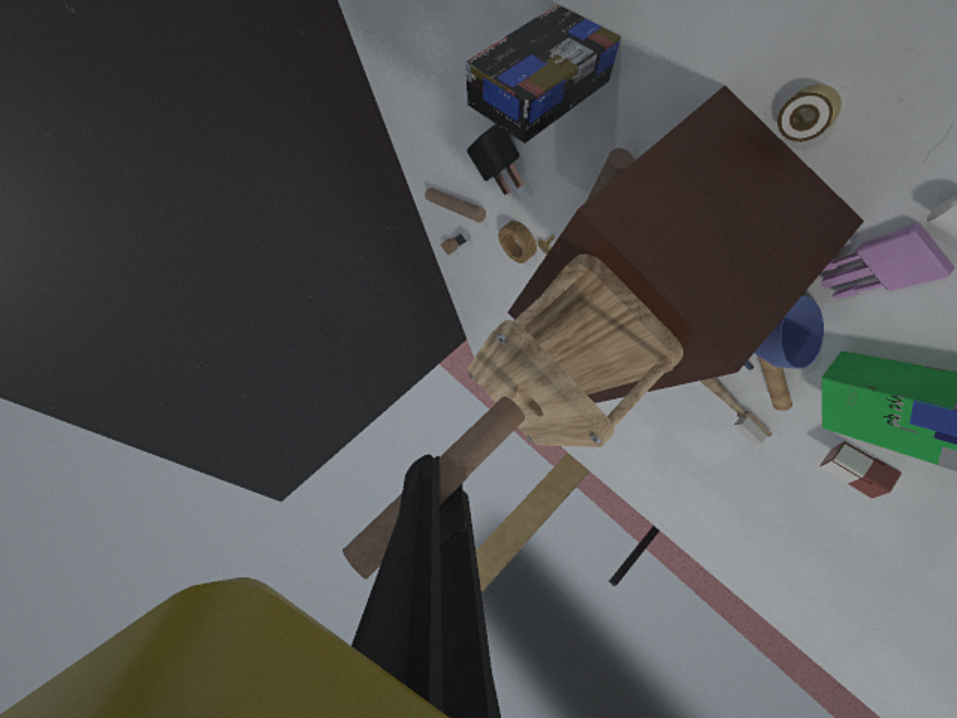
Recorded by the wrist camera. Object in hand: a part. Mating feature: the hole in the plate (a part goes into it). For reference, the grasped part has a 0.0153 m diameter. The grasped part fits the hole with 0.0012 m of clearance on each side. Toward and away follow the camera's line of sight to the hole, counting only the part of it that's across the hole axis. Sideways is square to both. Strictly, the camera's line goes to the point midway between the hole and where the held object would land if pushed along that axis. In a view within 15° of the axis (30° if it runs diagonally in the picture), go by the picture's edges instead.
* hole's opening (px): [528, 401]
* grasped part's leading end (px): [513, 408]
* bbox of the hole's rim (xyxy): [515, 388, 541, 415]
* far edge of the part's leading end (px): [509, 412]
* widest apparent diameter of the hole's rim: 36 px
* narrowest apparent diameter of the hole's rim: 10 px
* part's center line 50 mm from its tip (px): [436, 483]
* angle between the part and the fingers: 62°
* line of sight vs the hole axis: 74°
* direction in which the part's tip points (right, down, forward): [0.71, -0.62, 0.35]
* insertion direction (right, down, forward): [0.72, -0.65, 0.25]
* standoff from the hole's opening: 8 mm
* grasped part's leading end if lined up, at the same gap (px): [516, 413]
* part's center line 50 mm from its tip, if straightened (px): [436, 483]
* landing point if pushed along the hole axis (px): [525, 396]
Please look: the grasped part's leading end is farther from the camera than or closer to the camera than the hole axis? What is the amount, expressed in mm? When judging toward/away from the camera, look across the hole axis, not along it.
Hard to tell from this view: somewhere between 10 mm closer and 2 mm farther. A closer look or another angle would help.
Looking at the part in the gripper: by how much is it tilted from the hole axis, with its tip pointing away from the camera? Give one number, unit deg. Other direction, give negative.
6
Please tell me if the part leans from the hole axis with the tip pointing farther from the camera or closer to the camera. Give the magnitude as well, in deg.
farther, 6°
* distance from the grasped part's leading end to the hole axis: 4 mm
